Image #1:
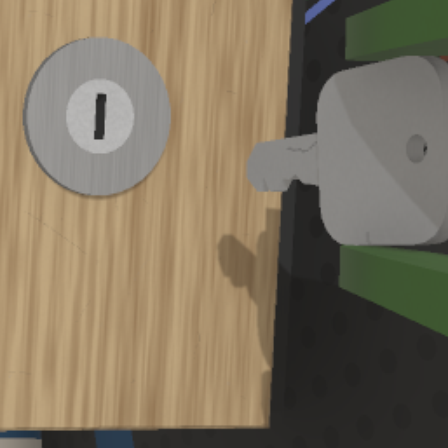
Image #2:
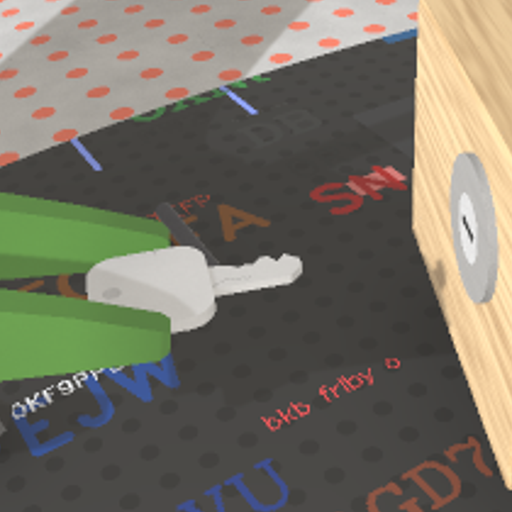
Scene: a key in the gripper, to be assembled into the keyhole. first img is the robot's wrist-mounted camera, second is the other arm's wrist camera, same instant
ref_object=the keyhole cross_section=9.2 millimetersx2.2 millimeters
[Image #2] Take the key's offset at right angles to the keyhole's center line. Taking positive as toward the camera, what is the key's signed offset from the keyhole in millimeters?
-14 mm
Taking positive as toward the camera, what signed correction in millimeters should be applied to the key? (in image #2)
+14 mm
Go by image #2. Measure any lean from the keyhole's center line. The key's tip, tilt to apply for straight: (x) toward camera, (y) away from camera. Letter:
x
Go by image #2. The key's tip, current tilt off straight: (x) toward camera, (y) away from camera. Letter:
y
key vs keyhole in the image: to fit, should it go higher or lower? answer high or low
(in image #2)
high
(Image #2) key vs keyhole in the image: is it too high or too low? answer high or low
low
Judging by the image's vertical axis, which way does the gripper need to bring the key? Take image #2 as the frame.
Up
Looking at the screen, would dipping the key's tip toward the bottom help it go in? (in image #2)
Yes
